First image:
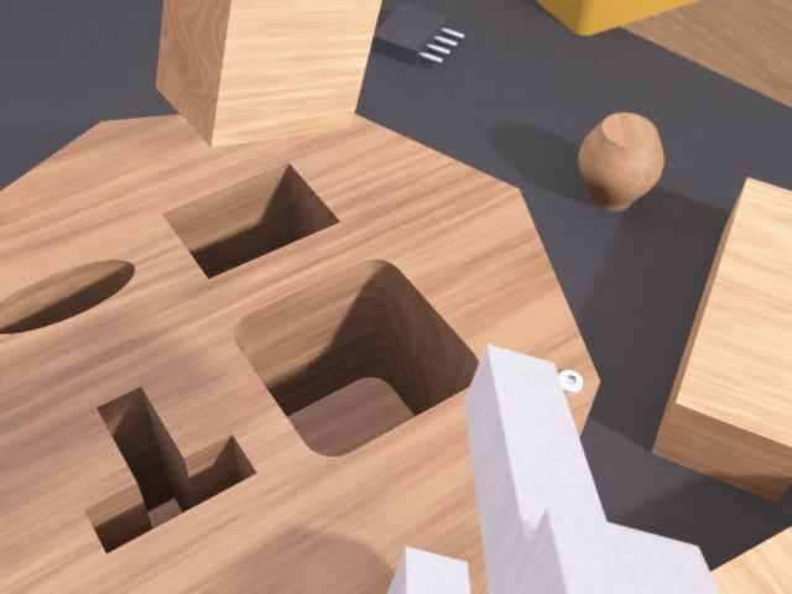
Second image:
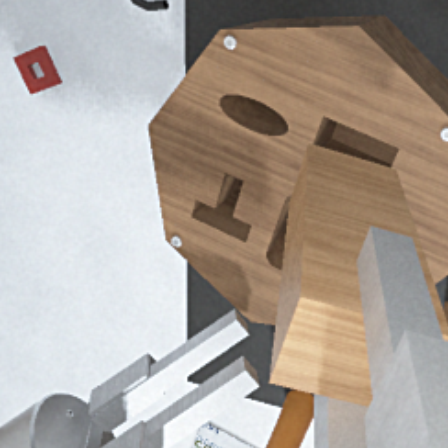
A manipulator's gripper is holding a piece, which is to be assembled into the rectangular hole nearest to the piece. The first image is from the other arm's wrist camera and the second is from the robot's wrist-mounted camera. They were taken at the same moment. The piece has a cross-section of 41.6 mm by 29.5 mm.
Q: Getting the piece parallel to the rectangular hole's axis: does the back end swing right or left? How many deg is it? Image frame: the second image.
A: 15.6° left

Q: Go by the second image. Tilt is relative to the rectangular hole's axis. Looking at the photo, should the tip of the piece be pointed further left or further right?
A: It should be pointed further right.

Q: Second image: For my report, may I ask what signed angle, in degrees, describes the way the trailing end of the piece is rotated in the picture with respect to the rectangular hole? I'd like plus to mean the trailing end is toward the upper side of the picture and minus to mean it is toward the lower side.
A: -3.0°

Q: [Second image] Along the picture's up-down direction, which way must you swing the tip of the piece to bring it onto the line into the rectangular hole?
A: Downward

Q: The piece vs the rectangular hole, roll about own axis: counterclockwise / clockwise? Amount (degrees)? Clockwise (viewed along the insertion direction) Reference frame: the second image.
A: 1.7° counterclockwise

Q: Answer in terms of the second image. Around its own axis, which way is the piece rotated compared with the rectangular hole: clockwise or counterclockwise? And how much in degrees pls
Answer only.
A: 1.7° counterclockwise

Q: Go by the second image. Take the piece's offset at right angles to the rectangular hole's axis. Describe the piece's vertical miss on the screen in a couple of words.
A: Too far down

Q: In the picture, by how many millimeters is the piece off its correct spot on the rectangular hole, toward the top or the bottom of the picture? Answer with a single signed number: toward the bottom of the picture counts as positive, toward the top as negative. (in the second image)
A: +1.2 mm

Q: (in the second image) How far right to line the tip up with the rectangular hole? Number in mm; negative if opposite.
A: -4.5
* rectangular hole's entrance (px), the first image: (251, 217)
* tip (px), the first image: (255, 108)
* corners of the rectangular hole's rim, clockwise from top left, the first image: (161, 213), (289, 162), (340, 222), (208, 279)
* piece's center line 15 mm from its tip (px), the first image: (264, 55)
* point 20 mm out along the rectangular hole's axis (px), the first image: (245, 164)
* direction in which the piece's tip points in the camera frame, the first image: [-0.24, 0.76, 0.60]
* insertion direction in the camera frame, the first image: [-0.04, 0.65, 0.76]
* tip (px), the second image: (342, 185)
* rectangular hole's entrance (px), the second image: (350, 157)
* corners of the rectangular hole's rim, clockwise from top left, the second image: (323, 115), (399, 148), (377, 198), (304, 166)
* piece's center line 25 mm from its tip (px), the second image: (344, 209)
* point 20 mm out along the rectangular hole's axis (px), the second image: (341, 170)
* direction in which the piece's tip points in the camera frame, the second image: [0.00, -0.41, 0.91]
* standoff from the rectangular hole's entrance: 37.1 mm
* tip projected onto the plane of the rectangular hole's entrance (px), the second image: (359, 160)
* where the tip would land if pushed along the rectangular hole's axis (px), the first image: (264, 210)
